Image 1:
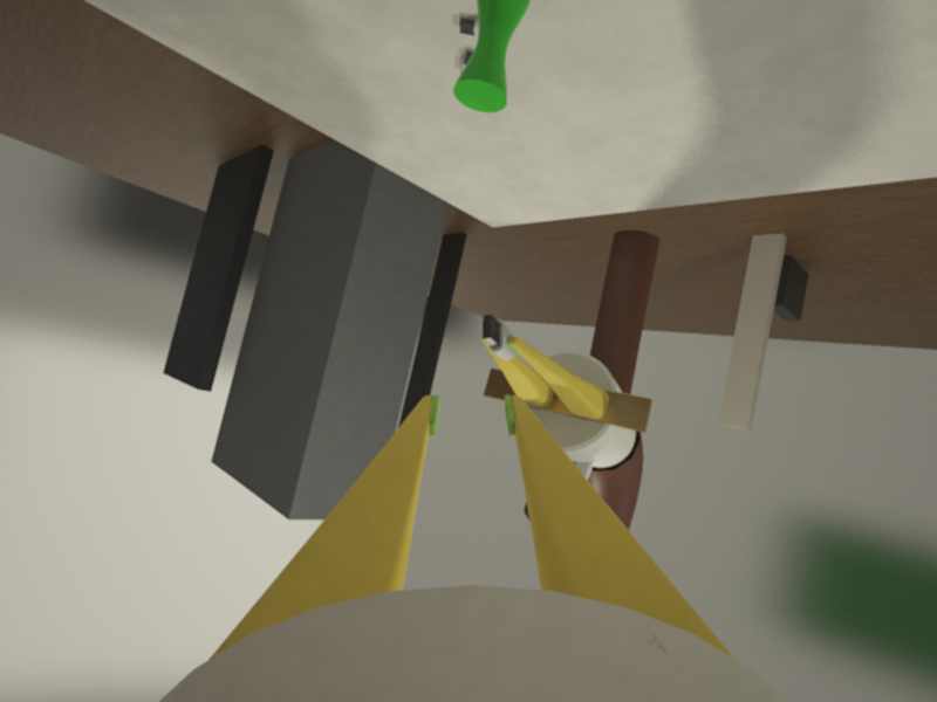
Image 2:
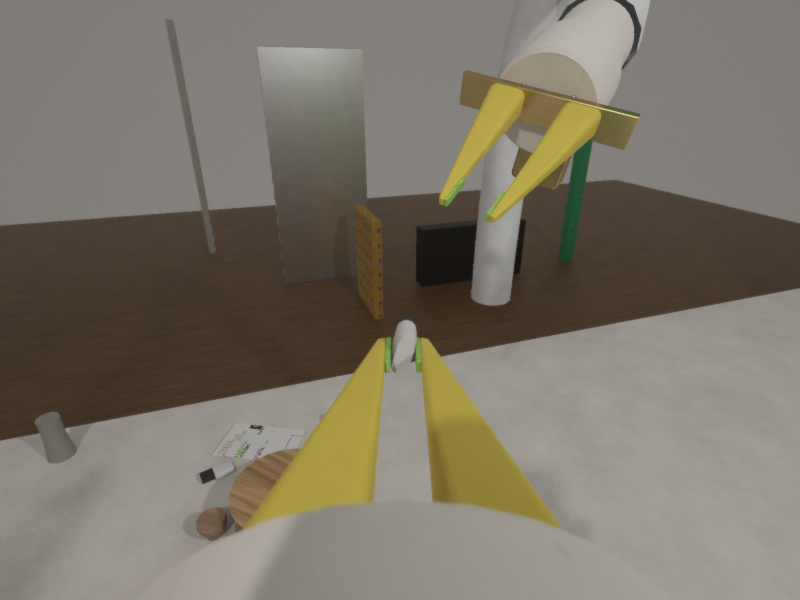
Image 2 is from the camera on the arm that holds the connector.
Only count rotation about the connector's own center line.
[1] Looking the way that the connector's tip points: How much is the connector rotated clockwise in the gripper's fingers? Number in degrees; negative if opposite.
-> +16
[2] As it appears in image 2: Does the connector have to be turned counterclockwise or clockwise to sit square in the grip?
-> counterclockwise
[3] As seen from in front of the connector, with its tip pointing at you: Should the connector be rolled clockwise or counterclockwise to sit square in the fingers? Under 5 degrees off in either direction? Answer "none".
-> clockwise
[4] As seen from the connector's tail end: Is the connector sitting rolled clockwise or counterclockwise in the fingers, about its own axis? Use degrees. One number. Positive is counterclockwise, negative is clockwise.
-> -16
